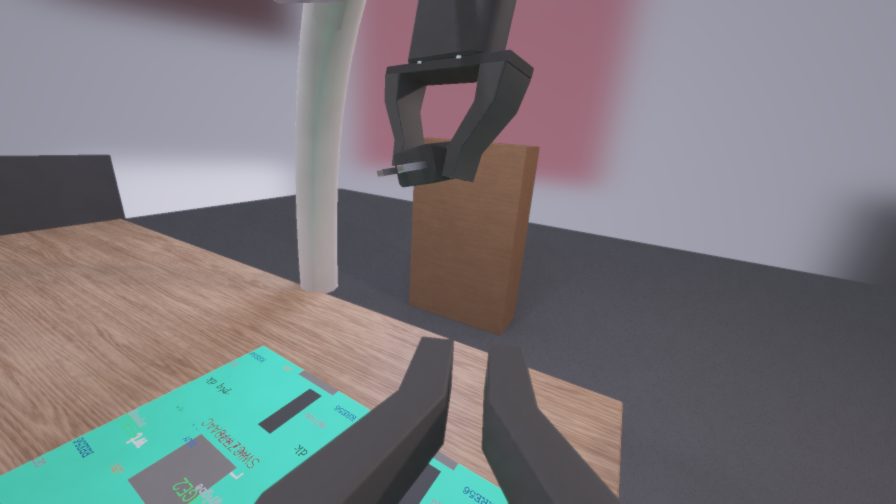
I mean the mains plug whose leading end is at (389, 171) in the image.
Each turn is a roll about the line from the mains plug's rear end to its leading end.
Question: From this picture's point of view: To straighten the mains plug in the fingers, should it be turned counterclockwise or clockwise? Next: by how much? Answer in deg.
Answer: 14° clockwise
